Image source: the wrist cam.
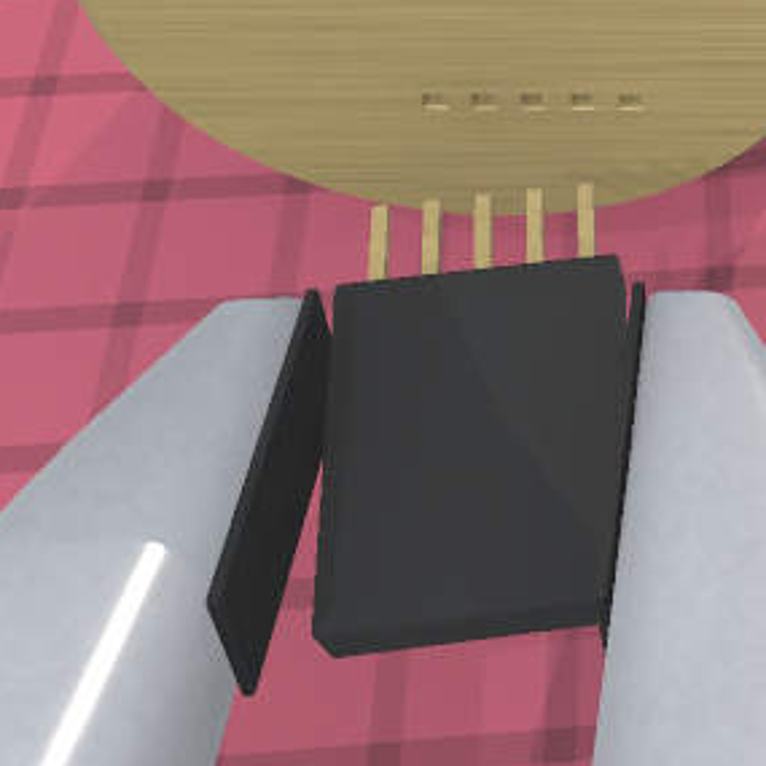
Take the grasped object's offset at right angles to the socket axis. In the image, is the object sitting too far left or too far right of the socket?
Left
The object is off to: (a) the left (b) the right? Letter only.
a
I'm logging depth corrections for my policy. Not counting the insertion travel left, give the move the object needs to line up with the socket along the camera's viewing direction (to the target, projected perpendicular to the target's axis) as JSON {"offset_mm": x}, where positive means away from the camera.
{"offset_mm": -1.8}
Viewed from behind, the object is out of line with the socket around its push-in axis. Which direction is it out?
Counterclockwise
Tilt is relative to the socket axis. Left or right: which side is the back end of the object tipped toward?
Right
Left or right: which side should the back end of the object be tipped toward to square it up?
Left
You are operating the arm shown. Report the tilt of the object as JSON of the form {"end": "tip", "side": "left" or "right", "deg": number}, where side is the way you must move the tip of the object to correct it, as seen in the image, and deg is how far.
{"end": "tip", "side": "right", "deg": 7}
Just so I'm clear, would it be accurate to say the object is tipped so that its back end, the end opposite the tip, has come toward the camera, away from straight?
No
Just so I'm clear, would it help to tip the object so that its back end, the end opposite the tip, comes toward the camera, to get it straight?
Yes
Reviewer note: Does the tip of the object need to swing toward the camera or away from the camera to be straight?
The tip needs to swing 5° away from the camera.
